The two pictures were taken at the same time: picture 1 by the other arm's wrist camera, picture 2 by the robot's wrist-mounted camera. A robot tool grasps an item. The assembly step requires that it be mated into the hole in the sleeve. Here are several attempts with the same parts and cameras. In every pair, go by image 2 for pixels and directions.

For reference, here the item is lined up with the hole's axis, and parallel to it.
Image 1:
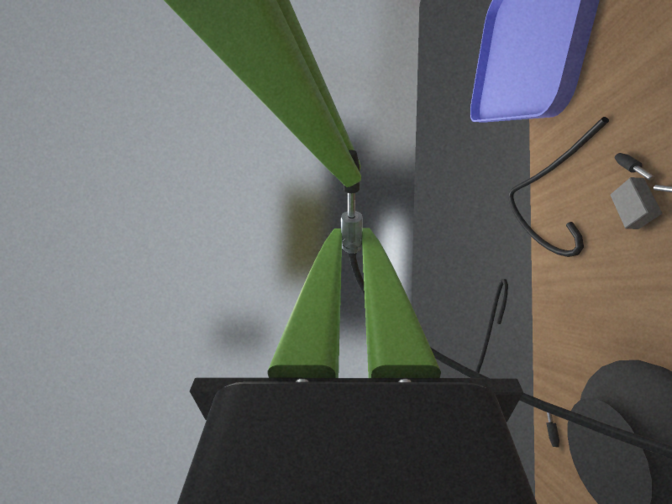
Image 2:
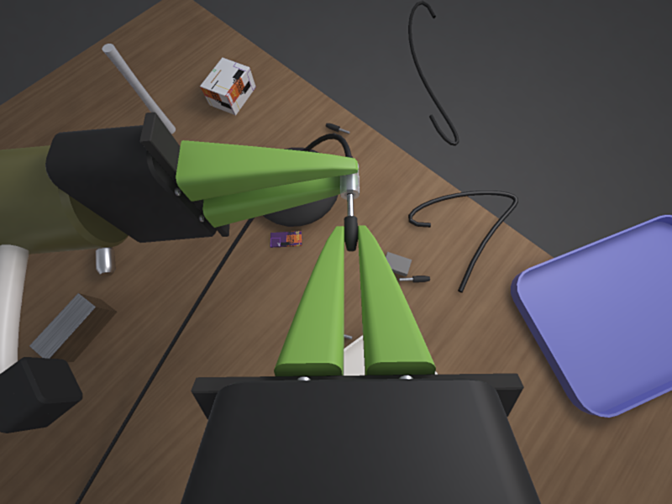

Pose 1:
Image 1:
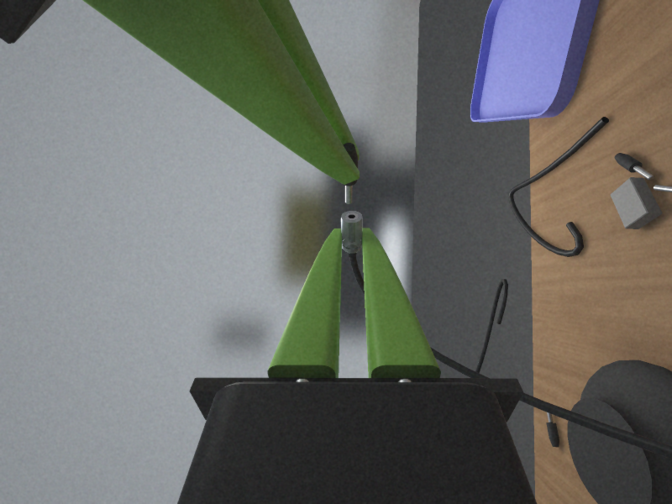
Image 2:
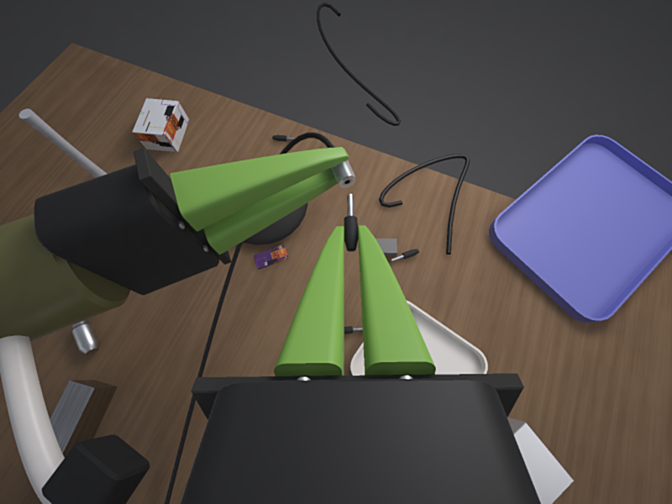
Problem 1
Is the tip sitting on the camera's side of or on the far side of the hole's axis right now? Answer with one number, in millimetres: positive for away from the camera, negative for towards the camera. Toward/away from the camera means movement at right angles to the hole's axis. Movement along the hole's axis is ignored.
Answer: -2.0

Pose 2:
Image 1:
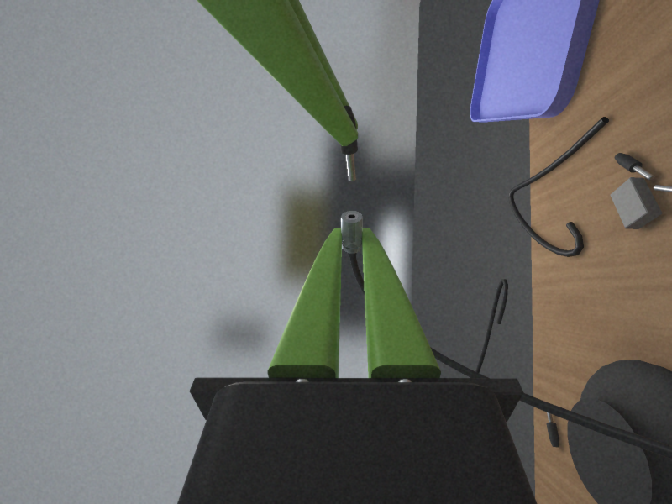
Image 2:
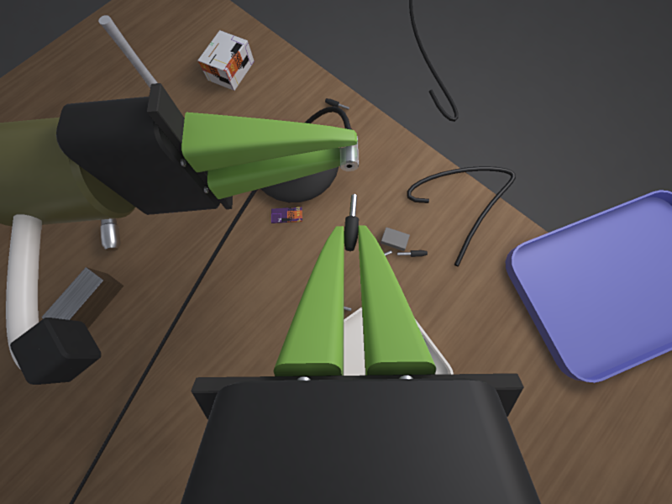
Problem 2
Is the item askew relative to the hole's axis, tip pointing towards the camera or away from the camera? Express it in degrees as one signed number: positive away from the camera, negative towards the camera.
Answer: 5
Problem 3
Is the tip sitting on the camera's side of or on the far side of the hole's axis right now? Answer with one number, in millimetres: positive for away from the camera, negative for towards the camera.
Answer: 0.6
